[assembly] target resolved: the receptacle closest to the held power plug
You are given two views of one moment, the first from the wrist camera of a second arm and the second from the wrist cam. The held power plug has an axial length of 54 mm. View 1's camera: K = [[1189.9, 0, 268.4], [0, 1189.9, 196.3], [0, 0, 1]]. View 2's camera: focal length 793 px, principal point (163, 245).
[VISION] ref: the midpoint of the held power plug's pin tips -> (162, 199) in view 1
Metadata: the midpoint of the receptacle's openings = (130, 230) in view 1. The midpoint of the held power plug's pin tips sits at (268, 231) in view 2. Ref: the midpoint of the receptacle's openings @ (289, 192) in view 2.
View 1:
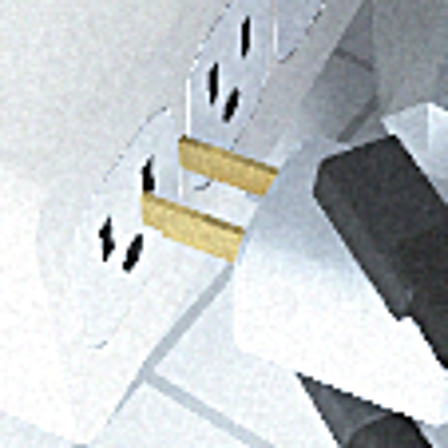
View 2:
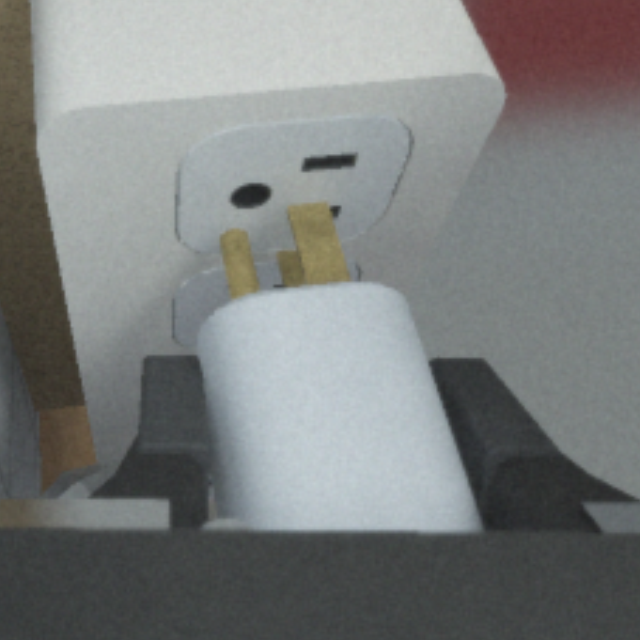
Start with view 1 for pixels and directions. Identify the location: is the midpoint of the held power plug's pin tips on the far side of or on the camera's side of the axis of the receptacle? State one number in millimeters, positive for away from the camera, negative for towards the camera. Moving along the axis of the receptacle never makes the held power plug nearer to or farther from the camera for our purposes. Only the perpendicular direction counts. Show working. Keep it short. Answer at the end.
View 1: tip at (162, 199), receptacle at (130, 230)
View 2: tip at (268, 231), receptacle at (289, 192)
Let g be the gap along the axis, d the offset away from view 1's camera, and s the offset downward in view 1
s ≈ -6.2 mm
In view 1 it looks 2.9 mm out along the axis: 0.94 g + 0.35 d + 0.01 s = 2.9
In view 2 it looks -4.7 mm across the axis (right is positive): -0.95 d - 0.3 s = -4.7
Solving: g = 0.6 mm, d = 6.9 mm
=> +6.9
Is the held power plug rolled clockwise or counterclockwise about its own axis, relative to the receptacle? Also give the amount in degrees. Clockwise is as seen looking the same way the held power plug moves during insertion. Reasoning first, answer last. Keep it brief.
Across its tip, its midline runs from (141, 231) to (183, 168)
Matched to the receptacle, that would run from (141, 231) to (183, 168)
So it's rolled about 0°
=> 0°
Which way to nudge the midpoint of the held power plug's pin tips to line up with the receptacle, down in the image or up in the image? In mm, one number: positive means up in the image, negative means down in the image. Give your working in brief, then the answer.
Tip at (162, 199), receptacle at (130, 230)
Gap along the axis ≈ 0.6 mm
Pushed straight in, it lands at (159, 197)
Its miss has a component of 40.1 px up in the image
Scale that way ≈ 6.43 px/mm
Offset = 40.1 / 6.43 = 6.2 mm
=> -6.2
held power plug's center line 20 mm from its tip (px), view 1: (277, 241)
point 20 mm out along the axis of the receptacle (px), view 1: (249, 275)
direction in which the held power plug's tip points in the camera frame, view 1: [-0.91, -0.33, 0.25]
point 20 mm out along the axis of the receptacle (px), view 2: (319, 306)
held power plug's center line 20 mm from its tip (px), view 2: (295, 342)
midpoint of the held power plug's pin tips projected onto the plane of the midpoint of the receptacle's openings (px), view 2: (268, 228)
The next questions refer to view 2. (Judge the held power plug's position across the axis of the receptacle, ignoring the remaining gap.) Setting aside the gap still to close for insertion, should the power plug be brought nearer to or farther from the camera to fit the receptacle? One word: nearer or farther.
nearer
